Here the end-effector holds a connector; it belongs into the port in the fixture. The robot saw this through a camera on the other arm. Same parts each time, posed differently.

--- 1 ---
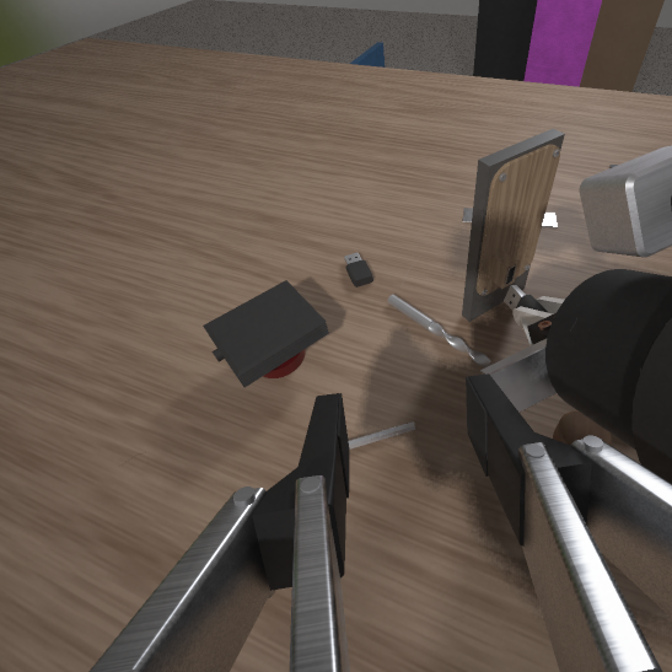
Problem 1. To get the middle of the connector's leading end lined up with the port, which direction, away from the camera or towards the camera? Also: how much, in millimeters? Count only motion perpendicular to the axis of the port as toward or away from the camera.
away, 0.5 mm
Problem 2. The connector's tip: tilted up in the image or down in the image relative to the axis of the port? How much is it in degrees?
up, 5.9°
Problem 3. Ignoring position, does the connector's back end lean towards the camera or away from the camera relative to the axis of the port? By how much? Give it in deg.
towards, 10.3°
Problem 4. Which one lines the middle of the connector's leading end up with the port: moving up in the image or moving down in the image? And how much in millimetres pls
up, 8.4 mm
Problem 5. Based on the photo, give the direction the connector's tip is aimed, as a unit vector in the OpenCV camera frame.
[-0.40, -0.61, 0.69]
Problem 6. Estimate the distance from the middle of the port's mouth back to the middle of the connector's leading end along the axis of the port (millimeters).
7.2 mm

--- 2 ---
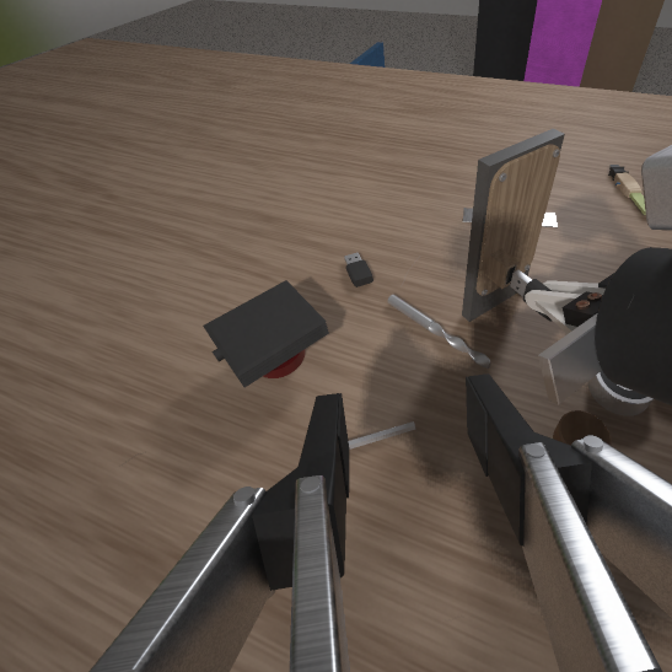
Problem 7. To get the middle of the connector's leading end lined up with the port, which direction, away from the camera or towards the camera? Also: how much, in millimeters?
0.0 mm
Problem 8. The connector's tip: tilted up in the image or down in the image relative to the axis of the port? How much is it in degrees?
0.0°
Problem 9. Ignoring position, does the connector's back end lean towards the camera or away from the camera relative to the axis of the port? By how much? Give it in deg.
0.0°
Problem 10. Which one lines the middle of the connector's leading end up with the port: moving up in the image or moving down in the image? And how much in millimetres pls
0.0 mm
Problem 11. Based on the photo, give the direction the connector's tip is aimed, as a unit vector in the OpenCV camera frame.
[-0.57, -0.59, 0.57]
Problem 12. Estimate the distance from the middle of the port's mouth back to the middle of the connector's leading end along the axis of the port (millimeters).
2.9 mm

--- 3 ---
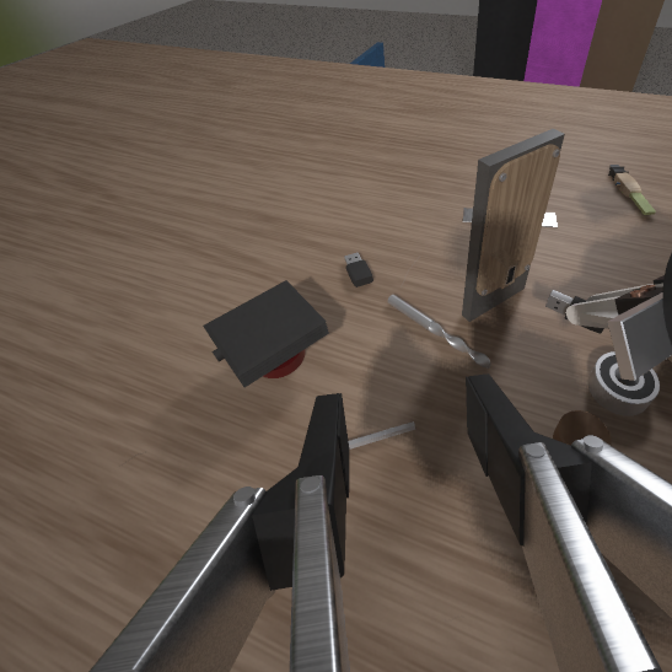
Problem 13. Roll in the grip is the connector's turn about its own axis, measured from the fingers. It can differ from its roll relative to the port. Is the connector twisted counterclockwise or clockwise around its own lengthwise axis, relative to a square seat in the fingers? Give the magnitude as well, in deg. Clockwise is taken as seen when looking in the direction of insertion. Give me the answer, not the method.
counterclockwise, 18.3°
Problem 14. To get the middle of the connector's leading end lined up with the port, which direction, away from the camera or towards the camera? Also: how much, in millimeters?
towards, 2.7 mm
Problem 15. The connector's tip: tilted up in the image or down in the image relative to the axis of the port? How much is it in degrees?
down, 14.2°
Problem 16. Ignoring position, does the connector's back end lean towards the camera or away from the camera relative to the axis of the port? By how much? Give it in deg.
away, 16.1°
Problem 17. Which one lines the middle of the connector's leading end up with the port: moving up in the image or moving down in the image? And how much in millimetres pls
down, 3.1 mm
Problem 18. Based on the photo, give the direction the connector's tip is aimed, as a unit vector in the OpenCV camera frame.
[-0.83, -0.42, 0.37]
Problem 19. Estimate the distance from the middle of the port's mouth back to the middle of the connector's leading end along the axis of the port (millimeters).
26.3 mm

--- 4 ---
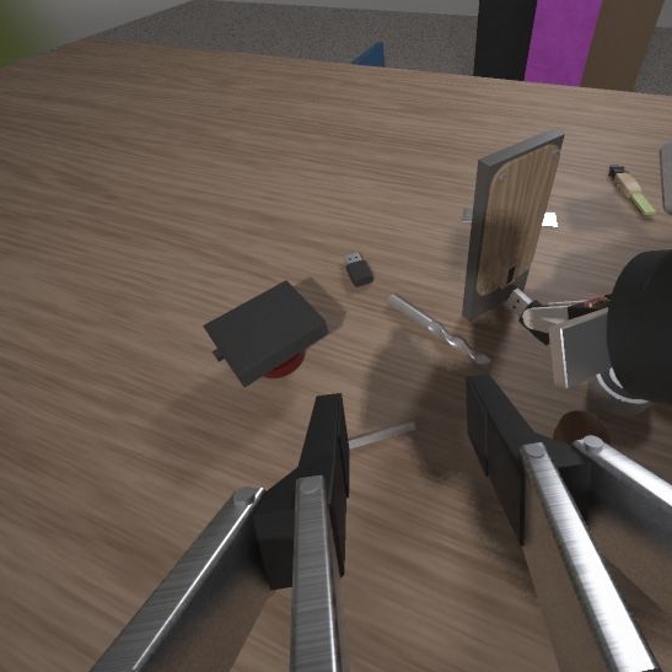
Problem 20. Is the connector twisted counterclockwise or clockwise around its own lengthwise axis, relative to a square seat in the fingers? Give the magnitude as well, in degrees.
counterclockwise, 4.2°
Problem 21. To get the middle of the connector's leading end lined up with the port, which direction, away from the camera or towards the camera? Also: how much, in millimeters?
away, 8.3 mm
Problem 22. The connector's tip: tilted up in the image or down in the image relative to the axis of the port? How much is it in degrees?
up, 3.1°
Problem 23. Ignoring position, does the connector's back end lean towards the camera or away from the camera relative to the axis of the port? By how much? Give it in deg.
away, 8.3°
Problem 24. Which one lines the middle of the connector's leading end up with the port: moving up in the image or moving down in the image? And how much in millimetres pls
up, 9.2 mm
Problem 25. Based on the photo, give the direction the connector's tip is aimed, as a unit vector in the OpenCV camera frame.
[-0.61, -0.66, 0.44]
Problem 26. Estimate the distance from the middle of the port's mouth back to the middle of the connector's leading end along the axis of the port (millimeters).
12.8 mm

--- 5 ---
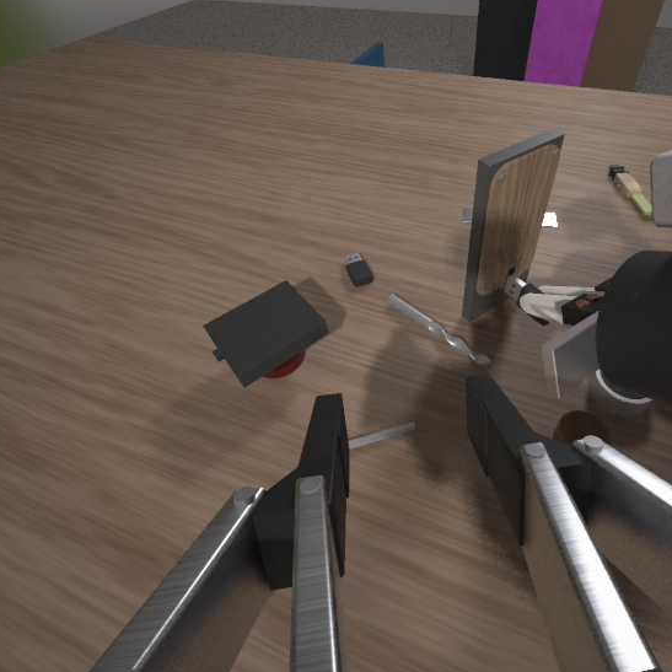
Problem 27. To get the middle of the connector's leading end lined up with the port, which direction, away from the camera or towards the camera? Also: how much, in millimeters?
away, 0.2 mm
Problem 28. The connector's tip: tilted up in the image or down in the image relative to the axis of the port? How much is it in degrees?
0.0°
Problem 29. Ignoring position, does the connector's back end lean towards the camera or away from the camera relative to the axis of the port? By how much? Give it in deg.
0.0°
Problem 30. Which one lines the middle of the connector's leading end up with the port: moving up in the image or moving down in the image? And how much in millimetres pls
up, 4.1 mm
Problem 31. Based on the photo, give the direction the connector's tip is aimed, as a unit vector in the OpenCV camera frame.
[-0.57, -0.59, 0.57]
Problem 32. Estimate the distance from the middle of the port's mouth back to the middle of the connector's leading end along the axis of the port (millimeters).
2.0 mm

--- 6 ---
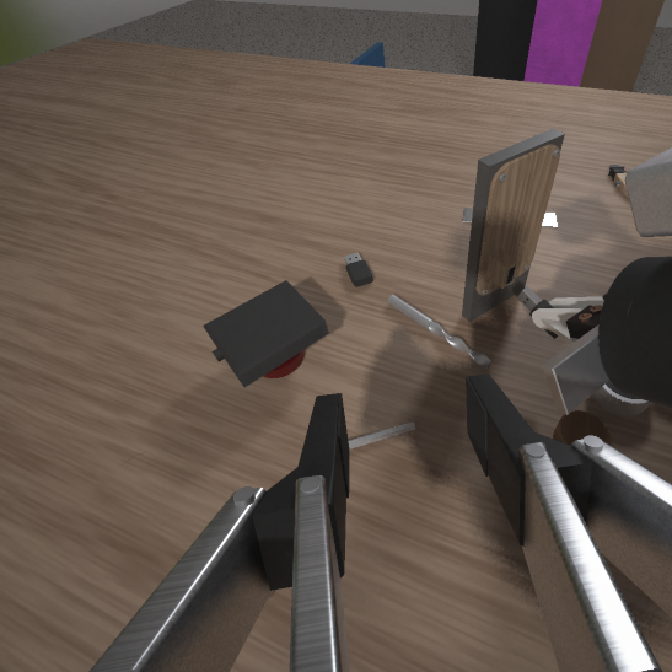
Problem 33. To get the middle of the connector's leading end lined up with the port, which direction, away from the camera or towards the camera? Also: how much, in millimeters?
towards, 4.1 mm
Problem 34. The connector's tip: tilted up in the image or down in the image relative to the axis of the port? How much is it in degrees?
up, 6.9°
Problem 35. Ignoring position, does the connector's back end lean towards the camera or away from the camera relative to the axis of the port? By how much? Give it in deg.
away, 17.0°
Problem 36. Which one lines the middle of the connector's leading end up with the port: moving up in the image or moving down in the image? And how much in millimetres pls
up, 3.5 mm
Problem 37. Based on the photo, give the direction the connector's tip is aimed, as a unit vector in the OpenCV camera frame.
[-0.63, -0.72, 0.29]
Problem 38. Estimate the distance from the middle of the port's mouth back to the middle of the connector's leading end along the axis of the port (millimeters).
10.8 mm

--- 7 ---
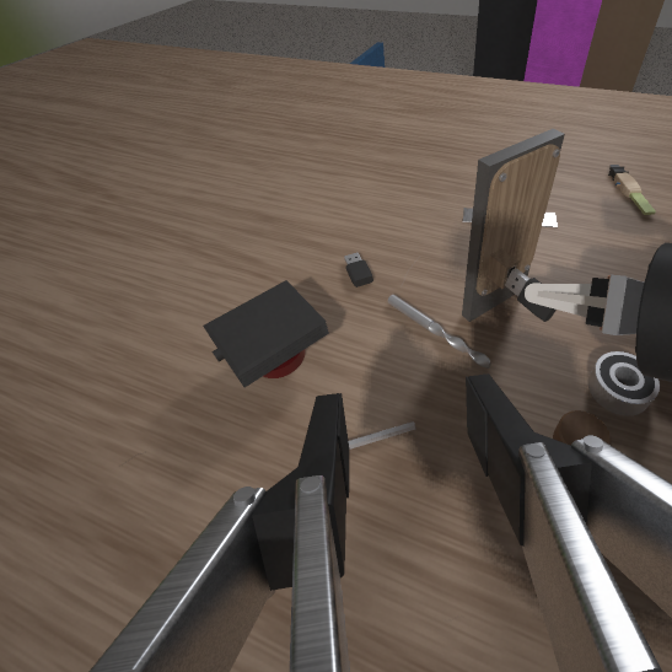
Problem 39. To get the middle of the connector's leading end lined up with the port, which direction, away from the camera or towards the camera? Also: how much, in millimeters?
away, 2.7 mm
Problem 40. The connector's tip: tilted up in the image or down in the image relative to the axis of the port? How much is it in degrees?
up, 1.0°
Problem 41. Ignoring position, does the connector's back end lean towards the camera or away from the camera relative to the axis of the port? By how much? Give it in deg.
away, 3.4°
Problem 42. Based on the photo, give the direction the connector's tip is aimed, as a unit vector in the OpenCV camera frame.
[-0.59, -0.61, 0.52]
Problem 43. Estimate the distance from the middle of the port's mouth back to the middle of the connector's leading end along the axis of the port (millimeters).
1.7 mm

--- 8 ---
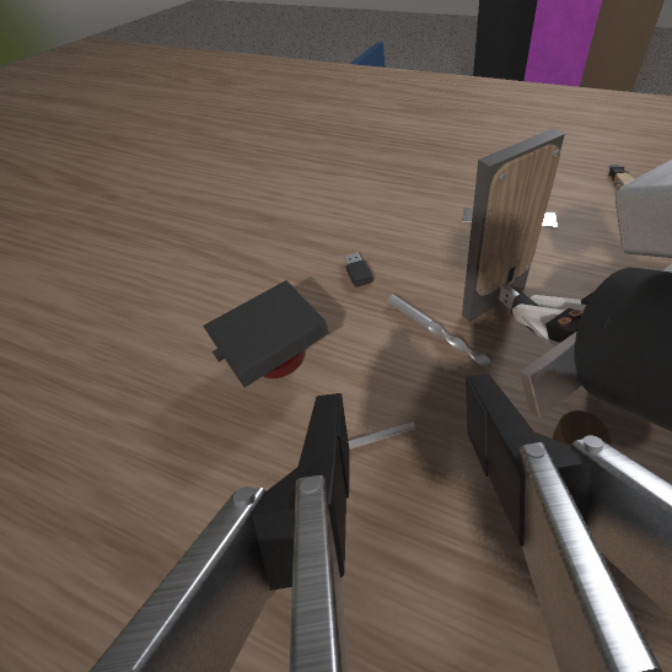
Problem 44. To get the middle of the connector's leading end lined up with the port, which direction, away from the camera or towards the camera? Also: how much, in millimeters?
towards, 5.9 mm
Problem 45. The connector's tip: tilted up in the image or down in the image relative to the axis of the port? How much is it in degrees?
up, 0.1°
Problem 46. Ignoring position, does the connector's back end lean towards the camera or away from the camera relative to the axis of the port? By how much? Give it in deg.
0.0°
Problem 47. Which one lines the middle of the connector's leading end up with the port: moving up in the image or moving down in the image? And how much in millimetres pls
up, 10.7 mm
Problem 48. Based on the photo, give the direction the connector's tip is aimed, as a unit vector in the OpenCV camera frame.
[-0.57, -0.59, 0.57]
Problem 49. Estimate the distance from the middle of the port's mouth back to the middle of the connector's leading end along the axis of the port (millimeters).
0.2 mm
